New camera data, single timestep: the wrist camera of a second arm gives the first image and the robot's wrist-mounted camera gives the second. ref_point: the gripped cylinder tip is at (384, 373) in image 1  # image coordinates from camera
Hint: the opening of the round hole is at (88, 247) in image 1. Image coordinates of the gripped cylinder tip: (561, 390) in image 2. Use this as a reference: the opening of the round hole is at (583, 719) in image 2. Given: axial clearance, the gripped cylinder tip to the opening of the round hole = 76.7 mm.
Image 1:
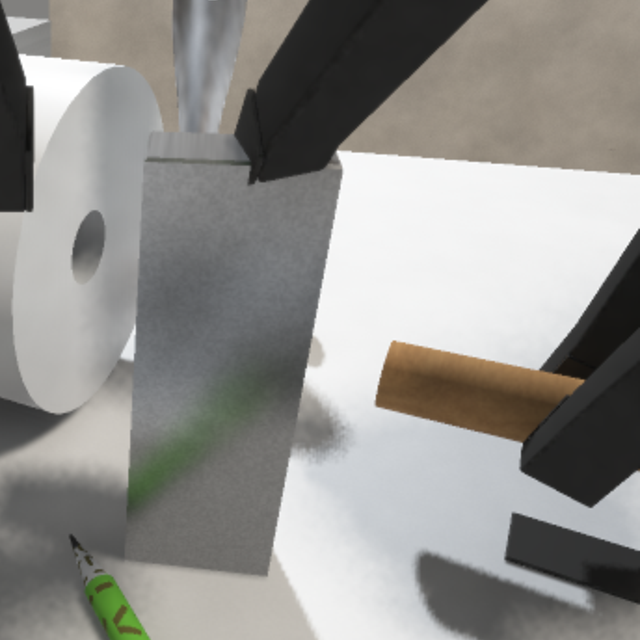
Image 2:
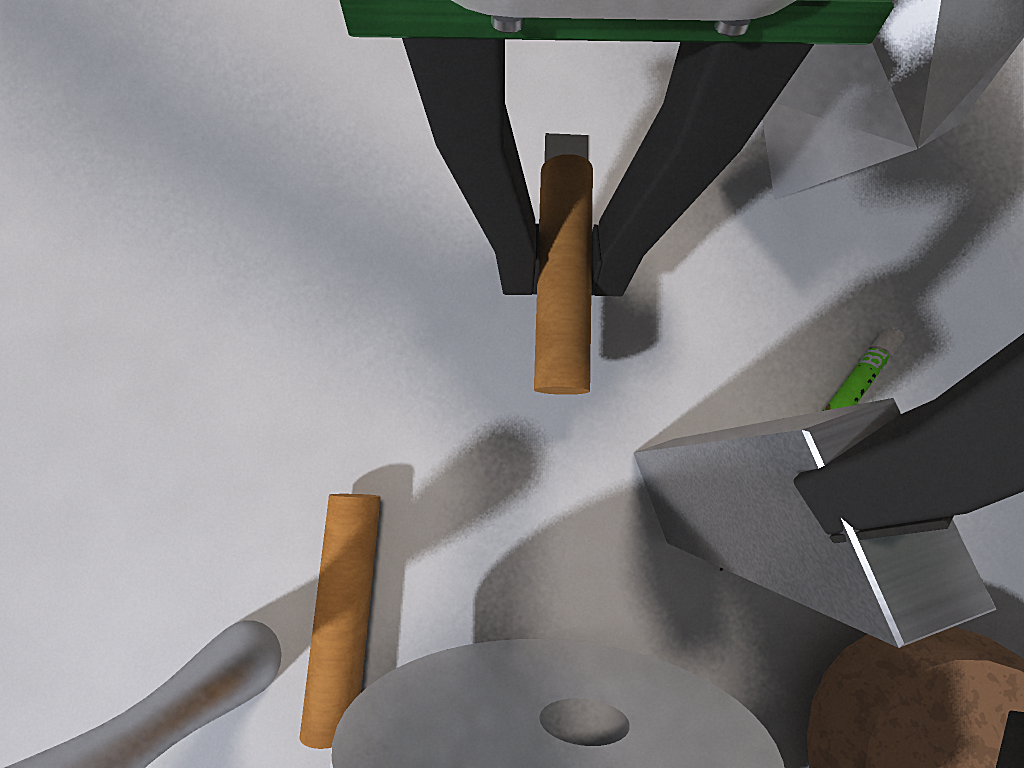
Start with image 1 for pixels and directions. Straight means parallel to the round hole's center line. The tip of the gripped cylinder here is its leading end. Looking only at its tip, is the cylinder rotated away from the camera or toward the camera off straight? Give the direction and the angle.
Away from the camera, 2°
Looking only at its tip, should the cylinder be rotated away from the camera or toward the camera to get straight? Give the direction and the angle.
Toward the camera, 2°
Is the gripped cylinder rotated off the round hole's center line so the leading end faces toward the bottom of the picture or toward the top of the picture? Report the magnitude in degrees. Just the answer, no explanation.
down, 1°
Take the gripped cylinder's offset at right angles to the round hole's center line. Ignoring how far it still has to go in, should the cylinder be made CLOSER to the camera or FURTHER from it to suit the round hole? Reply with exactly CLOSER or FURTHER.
CLOSER
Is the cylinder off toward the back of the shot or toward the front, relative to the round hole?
Toward the back
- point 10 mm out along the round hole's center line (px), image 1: (124, 255)
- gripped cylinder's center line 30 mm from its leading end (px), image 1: (528, 406)
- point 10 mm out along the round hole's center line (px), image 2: (583, 670)
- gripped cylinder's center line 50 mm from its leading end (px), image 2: (565, 228)
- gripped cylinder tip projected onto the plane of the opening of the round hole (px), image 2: (564, 683)
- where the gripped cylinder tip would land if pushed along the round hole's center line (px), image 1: (91, 303)
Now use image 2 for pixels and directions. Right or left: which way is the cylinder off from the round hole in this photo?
It's off to the left.
